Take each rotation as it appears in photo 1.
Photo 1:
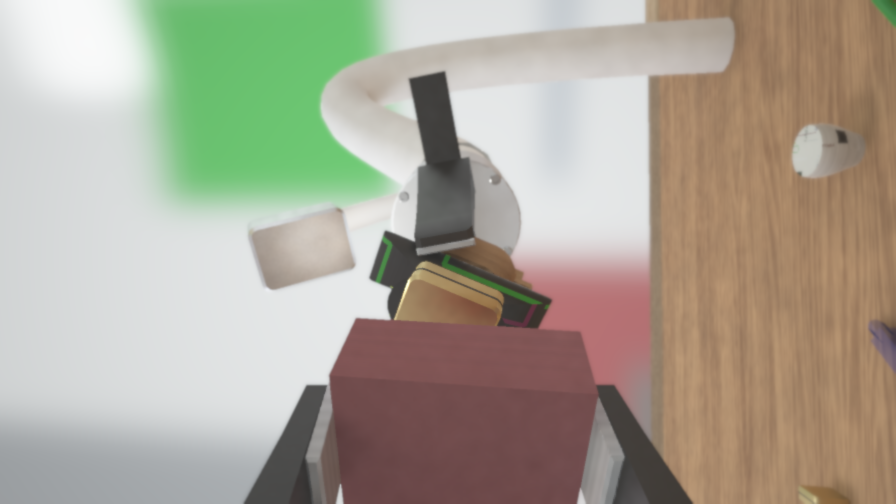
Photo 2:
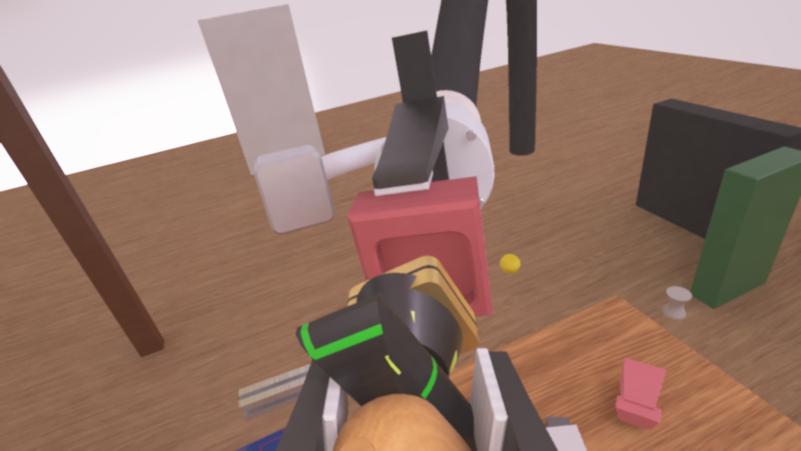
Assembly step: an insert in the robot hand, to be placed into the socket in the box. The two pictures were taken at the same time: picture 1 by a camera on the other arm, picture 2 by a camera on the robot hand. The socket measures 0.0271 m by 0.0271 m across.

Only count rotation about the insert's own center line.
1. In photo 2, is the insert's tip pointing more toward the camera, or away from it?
Away

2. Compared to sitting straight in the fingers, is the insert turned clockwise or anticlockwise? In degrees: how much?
32° clockwise

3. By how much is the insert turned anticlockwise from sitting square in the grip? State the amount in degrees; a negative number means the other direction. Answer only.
-32
